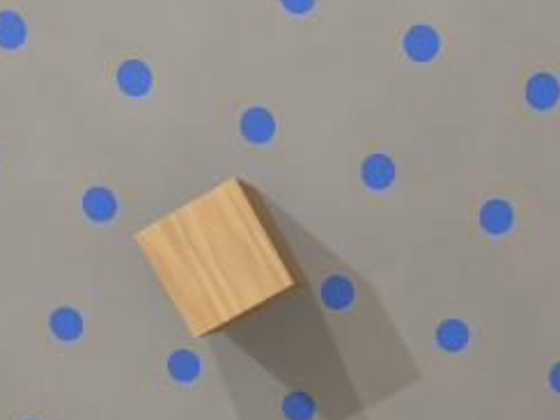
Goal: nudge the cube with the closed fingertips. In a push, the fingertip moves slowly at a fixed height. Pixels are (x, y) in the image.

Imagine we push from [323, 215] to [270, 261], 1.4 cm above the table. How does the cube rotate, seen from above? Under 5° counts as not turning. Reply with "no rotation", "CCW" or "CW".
CW
